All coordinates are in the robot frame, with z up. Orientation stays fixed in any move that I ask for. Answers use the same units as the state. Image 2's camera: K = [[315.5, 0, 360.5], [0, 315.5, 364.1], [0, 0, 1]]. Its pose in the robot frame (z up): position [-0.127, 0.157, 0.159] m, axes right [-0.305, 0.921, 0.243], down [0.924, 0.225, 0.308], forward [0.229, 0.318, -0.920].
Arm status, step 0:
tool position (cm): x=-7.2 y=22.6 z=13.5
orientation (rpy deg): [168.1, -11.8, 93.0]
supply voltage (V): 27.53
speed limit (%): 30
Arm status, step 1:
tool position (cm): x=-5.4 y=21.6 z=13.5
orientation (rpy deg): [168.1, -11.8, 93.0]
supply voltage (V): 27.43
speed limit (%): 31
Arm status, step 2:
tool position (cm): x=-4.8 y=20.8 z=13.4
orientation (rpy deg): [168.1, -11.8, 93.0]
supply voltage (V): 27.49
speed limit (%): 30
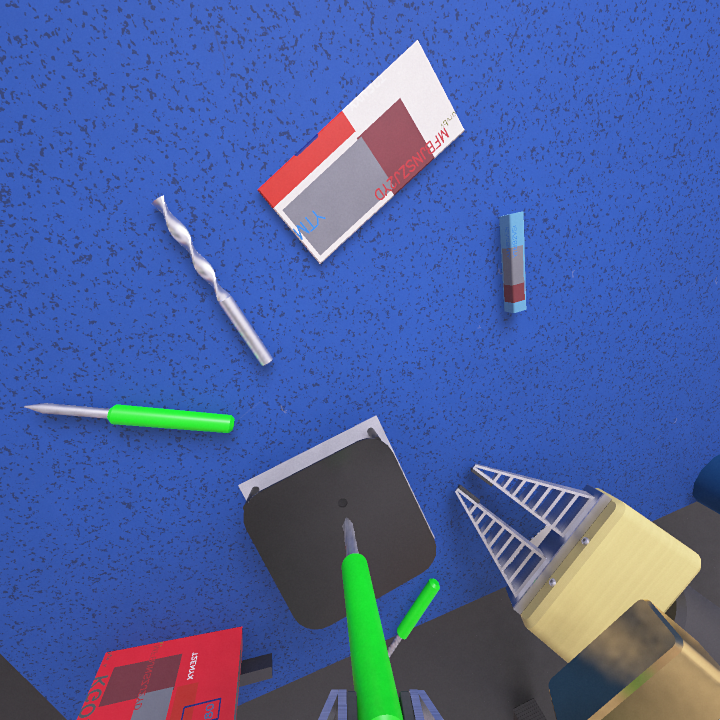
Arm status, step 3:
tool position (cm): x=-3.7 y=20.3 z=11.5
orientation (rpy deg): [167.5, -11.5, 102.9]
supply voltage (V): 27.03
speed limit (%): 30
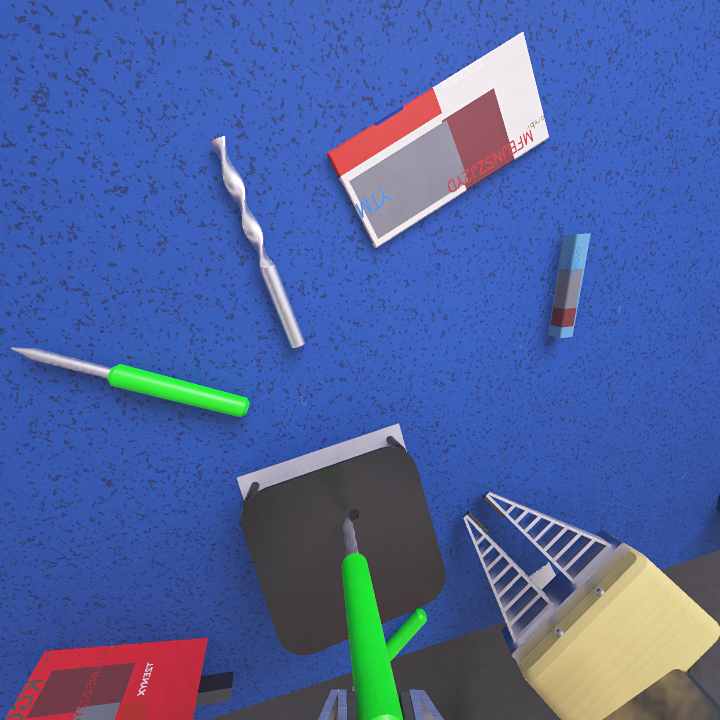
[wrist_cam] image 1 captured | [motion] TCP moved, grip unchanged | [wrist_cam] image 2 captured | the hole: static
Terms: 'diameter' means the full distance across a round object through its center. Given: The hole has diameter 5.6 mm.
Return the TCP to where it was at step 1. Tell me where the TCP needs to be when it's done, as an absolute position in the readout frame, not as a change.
x=-5.4 y=21.6 z=13.5

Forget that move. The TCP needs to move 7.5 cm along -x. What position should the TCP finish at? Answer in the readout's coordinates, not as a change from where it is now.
x=-11.2 y=20.3 z=11.5

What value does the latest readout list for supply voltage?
27.03 V
